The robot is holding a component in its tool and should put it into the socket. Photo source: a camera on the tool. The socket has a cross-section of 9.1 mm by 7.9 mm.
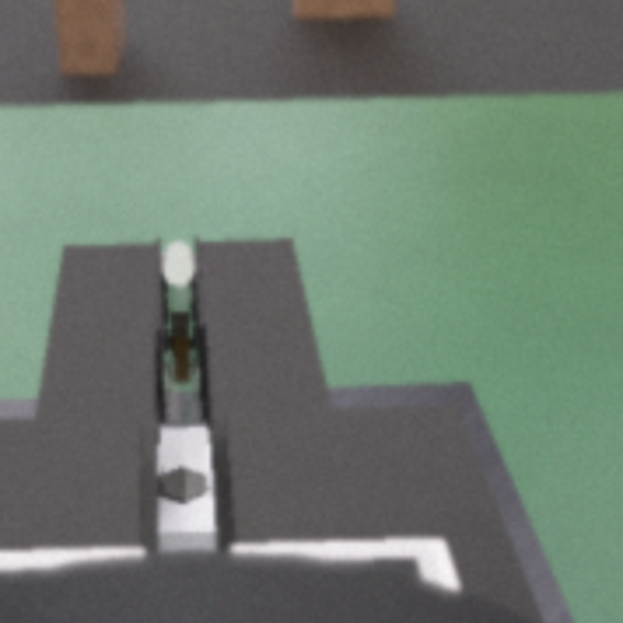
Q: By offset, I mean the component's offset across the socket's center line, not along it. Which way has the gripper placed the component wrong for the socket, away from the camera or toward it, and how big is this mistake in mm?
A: Toward the camera, 3.0 mm.

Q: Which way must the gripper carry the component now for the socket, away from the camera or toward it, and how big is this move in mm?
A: Away from the camera, 3.0 mm.
